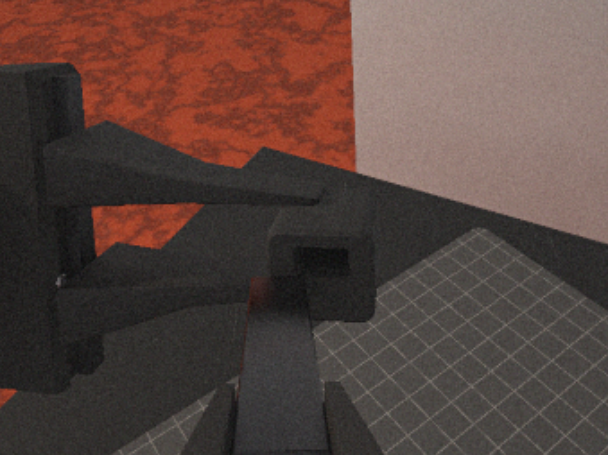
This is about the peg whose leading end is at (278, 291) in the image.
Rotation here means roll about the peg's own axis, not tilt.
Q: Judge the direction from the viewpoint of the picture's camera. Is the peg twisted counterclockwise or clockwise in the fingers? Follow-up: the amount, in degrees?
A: 0°
